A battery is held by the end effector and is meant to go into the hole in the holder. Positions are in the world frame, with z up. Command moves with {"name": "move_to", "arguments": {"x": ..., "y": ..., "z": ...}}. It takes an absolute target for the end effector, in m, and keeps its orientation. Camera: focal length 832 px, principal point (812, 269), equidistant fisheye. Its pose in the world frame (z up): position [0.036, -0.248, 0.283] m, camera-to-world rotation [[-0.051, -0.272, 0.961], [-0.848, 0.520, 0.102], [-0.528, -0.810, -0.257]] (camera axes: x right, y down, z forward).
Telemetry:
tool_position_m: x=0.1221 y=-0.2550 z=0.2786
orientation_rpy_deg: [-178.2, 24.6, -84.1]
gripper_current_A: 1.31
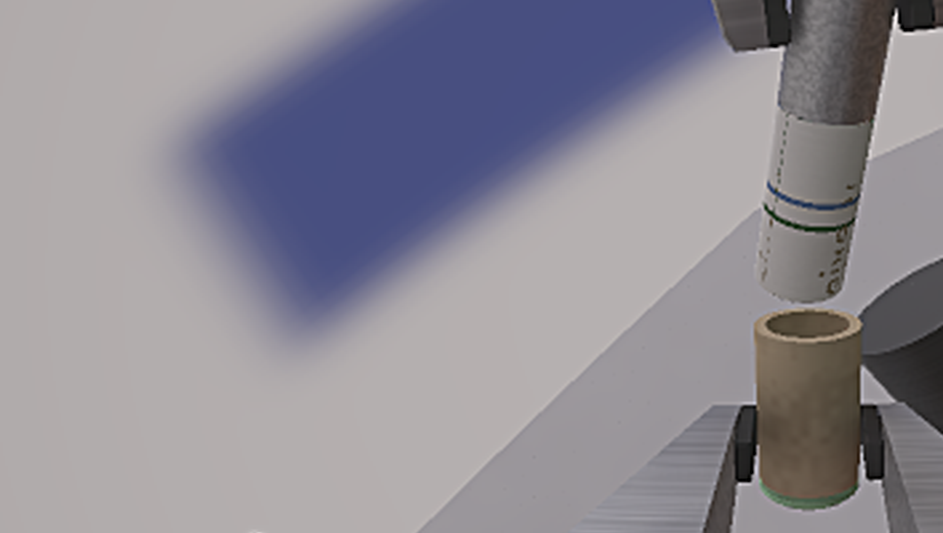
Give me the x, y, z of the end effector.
x=0.1221 y=-0.2550 z=0.2786
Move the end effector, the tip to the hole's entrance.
{"name": "move_to", "arguments": {"x": 0.1434, "y": -0.2498, "z": 0.2664}}
